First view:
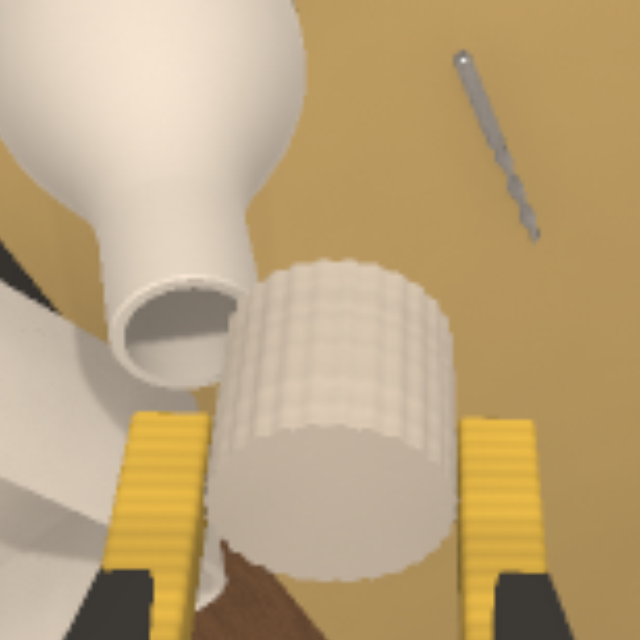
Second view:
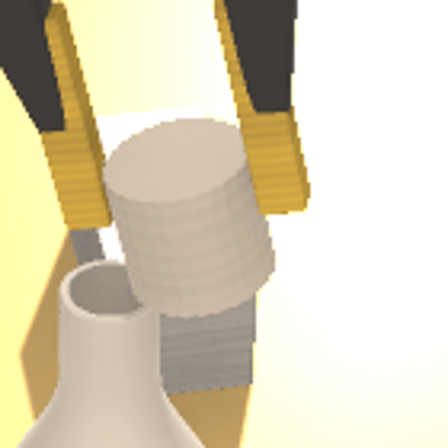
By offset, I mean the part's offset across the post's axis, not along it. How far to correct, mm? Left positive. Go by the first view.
16 mm
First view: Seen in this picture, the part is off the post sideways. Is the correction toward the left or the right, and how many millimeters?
Toward the left, 16 mm
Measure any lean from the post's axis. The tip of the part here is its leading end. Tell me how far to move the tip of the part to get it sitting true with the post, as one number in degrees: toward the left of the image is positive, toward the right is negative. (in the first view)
12.8°
